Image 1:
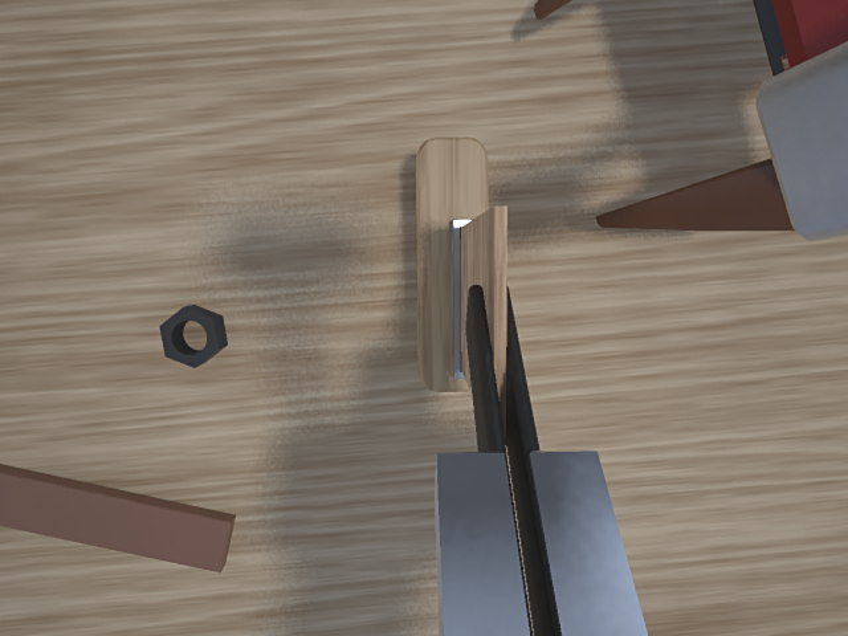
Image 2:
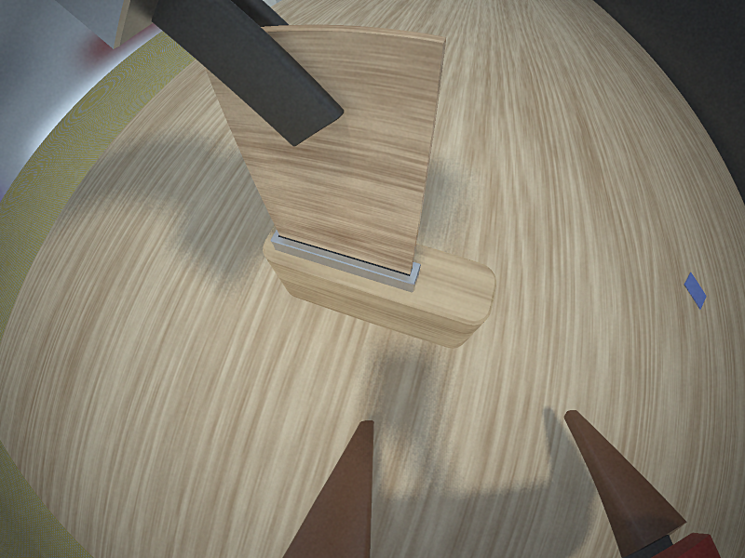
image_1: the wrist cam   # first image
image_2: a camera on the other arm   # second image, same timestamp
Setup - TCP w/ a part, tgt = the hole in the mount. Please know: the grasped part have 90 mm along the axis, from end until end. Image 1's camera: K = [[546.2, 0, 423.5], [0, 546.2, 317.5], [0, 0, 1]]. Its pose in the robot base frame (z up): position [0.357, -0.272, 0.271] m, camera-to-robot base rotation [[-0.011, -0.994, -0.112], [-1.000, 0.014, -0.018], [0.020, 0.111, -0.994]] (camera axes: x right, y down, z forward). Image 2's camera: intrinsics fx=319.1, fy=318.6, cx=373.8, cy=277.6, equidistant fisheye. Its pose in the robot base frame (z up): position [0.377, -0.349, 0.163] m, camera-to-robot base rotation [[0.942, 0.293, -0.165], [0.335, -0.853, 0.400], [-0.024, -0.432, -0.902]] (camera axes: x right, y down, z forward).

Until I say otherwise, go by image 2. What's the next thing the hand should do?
It's lined up and straight, so push it straight in.
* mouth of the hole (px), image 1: [465, 300]
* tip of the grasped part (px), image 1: [465, 299]
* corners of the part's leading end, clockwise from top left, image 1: [460, 226], [468, 226], [469, 370], [461, 370]
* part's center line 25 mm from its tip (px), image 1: [471, 305]
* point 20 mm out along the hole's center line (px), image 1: [470, 304]
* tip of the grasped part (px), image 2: [342, 250]
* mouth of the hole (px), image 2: [341, 250]
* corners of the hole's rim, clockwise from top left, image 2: [282, 229], [412, 267], [409, 276], [277, 236]
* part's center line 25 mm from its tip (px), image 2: [334, 213]
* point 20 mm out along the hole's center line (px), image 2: [335, 222]
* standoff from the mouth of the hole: 0.000 m
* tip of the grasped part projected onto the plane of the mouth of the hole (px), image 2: [342, 250]
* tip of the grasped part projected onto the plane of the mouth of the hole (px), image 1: [465, 299]
